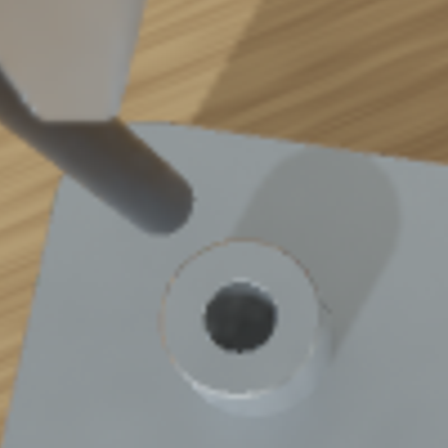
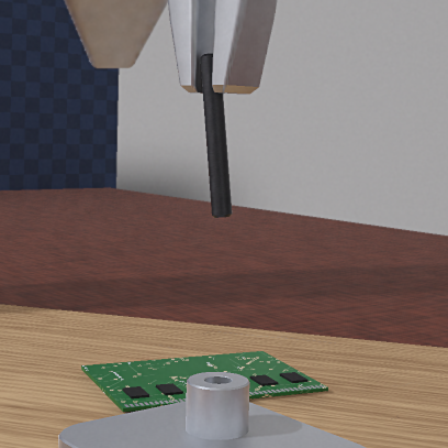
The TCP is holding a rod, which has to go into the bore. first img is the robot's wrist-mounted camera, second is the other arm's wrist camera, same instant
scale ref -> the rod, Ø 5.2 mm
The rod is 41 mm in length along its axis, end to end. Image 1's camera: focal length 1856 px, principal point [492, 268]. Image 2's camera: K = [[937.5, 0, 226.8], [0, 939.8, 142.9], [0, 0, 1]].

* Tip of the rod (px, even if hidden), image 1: [163, 204]
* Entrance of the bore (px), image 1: [240, 317]
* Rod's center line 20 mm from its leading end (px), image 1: [70, 127]
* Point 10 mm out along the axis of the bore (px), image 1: [225, 295]
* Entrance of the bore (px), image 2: [218, 379]
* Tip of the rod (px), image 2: [222, 217]
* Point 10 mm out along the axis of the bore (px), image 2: [219, 340]
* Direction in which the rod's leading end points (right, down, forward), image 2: [0.07, 0.99, -0.07]
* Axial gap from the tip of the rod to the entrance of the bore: 41.0 mm
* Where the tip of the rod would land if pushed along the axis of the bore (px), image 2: [218, 379]
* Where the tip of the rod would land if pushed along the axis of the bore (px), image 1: [236, 312]
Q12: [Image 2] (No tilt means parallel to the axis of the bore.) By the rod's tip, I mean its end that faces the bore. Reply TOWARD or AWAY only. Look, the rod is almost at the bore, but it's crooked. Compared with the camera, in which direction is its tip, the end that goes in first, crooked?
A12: TOWARD
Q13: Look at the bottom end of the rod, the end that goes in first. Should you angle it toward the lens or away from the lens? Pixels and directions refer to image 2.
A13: away
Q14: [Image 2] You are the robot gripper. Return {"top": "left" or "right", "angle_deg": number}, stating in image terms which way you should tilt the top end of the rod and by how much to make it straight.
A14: {"top": "right", "angle_deg": 6}
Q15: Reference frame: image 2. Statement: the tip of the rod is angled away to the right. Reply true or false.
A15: true
